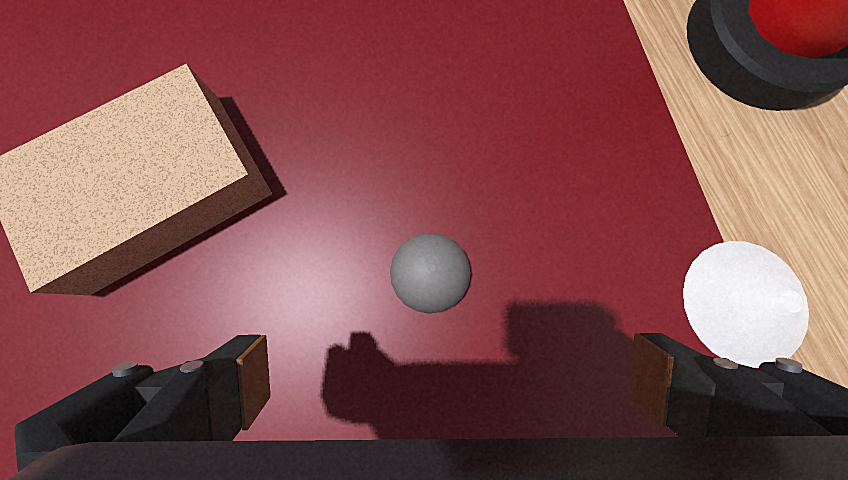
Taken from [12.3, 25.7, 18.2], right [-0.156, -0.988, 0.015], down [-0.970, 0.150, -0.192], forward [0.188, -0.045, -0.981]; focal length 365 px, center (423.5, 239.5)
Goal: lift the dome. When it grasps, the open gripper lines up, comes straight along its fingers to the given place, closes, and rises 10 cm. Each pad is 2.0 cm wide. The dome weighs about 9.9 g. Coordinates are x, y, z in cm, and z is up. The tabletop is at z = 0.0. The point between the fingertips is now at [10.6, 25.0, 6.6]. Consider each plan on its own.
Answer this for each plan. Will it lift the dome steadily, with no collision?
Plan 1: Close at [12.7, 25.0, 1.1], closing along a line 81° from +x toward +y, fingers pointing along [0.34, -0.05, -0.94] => No
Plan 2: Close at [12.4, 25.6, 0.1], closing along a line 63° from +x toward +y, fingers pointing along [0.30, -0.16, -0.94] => No
